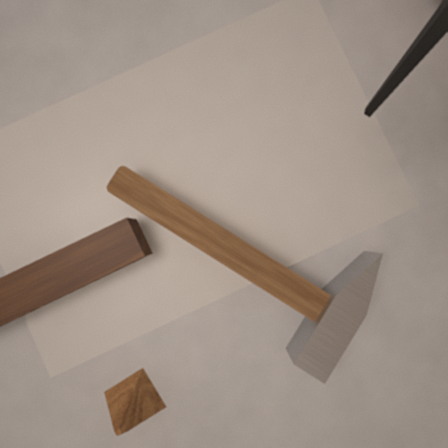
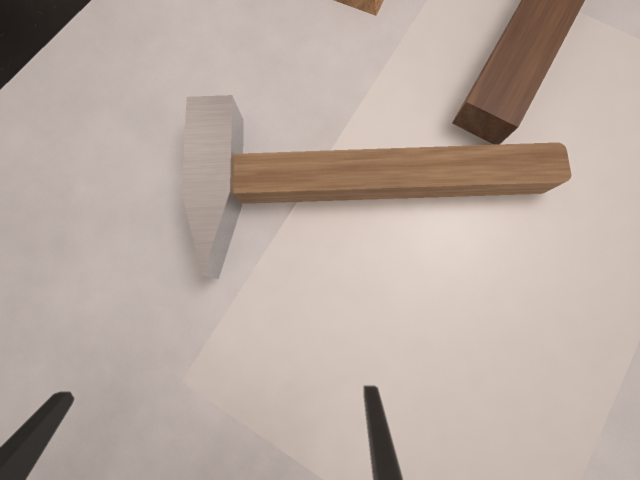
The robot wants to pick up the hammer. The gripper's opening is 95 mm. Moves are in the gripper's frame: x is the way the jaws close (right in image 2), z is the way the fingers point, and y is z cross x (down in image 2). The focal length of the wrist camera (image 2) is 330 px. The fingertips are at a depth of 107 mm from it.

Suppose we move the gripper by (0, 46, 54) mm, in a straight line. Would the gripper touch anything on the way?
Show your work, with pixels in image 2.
Path of the gripper's tip: (217, 392) to (260, 357)
Height above the table: 86 mm to 15 mm
Nothing is in the way.
Answer: No.

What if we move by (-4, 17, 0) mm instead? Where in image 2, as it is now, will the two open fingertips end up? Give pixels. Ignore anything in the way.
(80, 425) and (350, 420)

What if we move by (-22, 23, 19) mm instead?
(74, 390) and (303, 386)

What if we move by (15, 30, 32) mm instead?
(177, 374) and (387, 370)

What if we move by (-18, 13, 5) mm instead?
(45, 406) and (309, 401)

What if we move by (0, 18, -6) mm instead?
(81, 445) and (363, 441)

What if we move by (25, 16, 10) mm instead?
(172, 397) and (426, 392)

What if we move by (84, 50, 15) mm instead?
(329, 433) and (549, 429)

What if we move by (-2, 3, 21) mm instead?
(104, 351) and (350, 346)
